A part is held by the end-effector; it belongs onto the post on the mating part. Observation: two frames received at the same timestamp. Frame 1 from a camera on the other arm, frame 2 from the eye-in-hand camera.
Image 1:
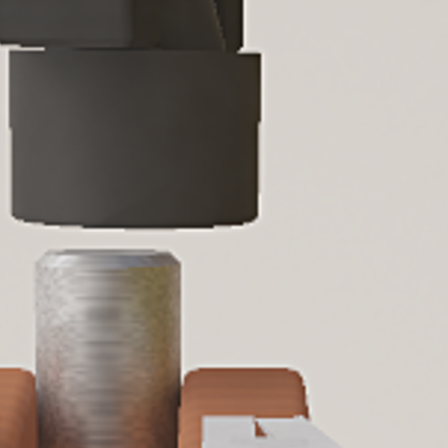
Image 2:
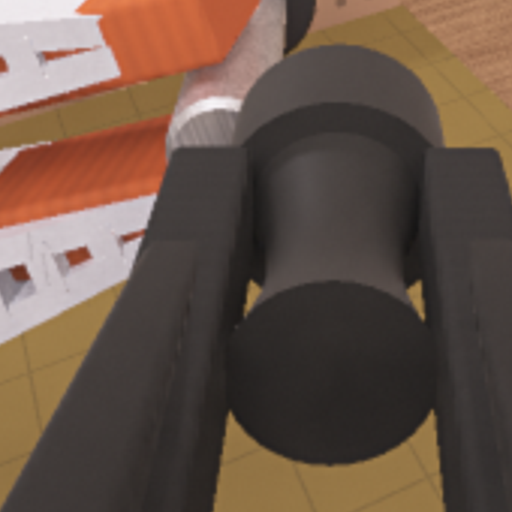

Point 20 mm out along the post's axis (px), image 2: [200, 265]
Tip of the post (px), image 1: [107, 252]
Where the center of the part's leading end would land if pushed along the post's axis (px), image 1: [135, 244]
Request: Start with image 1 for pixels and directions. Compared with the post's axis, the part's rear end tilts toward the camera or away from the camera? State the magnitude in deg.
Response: 3° toward
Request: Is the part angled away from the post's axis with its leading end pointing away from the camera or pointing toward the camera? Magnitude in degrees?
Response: 3° away
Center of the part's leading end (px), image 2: [338, 139]
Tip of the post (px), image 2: [220, 152]
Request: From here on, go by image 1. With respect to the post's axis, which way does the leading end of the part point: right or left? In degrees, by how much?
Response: 1° left
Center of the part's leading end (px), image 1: [134, 218]
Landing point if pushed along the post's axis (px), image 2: [338, 130]
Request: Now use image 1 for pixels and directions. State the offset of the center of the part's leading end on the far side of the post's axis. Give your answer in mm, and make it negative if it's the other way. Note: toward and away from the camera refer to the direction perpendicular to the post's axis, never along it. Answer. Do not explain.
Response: 11.2
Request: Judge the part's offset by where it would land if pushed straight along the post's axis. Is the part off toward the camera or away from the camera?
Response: away from the camera
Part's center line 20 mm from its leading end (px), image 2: [335, 258]
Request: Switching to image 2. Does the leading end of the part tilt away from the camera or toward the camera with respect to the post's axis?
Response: Toward
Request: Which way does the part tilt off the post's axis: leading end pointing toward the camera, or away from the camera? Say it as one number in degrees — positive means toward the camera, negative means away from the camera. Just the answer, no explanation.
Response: 2
